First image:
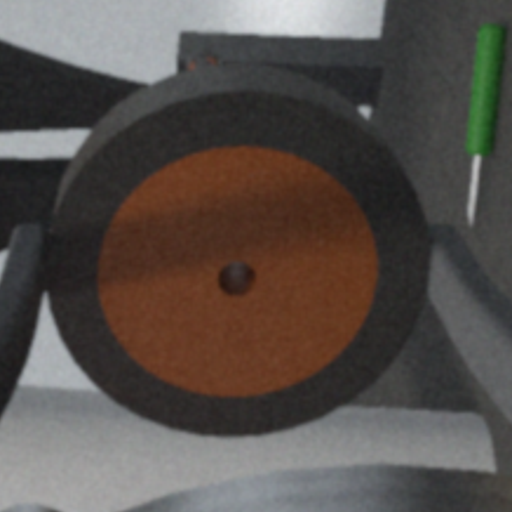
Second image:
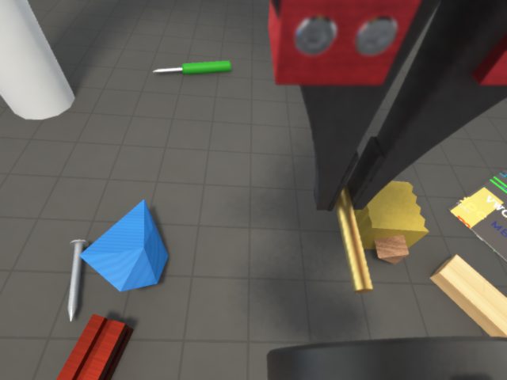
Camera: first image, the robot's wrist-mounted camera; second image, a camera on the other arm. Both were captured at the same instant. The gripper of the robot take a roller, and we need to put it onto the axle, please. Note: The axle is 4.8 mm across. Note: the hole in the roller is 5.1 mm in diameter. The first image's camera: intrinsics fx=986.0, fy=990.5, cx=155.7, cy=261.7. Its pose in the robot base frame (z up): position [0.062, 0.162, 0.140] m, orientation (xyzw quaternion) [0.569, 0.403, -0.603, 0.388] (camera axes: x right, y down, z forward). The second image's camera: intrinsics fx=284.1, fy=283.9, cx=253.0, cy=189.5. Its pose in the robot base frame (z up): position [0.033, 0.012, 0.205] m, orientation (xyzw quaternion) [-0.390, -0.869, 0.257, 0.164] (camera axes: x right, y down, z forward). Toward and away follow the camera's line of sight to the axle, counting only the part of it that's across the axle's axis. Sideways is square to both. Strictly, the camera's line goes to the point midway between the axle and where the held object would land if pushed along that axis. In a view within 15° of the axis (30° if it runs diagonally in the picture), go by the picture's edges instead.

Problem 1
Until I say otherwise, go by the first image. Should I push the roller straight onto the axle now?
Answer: Yes. It's lined up and straight, so slide it straight on.
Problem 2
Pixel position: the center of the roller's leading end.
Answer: [230, 236]
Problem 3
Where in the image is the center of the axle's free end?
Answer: [224, 202]
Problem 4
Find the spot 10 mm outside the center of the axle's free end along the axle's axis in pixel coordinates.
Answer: [228, 229]
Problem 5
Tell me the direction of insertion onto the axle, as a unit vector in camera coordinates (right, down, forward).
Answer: [0.00, -0.44, 0.90]
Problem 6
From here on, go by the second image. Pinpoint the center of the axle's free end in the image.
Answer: [363, 290]
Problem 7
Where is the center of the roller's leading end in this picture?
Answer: [376, 347]
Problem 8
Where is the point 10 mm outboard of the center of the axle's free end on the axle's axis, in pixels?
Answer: [373, 335]
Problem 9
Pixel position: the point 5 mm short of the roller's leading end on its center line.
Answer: [382, 373]
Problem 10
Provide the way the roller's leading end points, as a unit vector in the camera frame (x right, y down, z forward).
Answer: [-0.03, -0.84, 0.54]
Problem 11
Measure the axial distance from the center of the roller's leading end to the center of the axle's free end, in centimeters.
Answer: 1.3 cm
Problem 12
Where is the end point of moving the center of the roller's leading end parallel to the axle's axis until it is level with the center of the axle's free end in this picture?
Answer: [363, 291]
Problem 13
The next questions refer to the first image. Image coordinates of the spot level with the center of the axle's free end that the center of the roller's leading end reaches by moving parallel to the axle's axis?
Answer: [224, 202]
